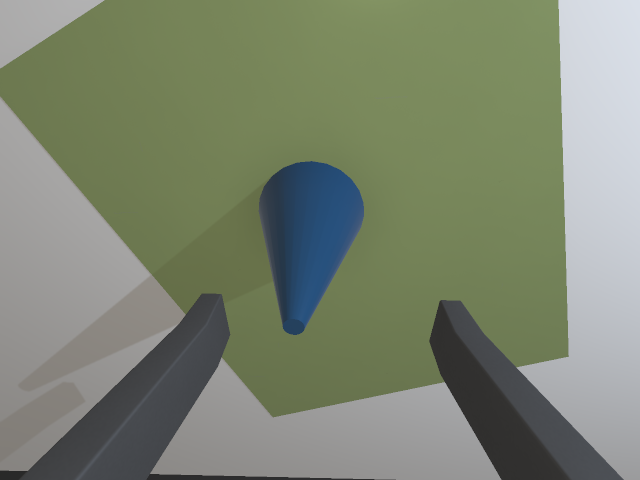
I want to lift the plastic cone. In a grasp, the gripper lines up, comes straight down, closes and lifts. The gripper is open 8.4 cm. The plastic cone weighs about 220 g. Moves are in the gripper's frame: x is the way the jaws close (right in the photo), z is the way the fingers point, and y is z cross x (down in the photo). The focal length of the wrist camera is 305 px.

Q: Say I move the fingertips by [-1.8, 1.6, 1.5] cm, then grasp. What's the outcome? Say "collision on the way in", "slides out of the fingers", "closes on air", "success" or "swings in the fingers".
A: success

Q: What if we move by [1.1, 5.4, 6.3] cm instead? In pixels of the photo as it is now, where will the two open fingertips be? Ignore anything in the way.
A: [283, 308] and [409, 312]

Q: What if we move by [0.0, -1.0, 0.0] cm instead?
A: [222, 296] and [439, 303]
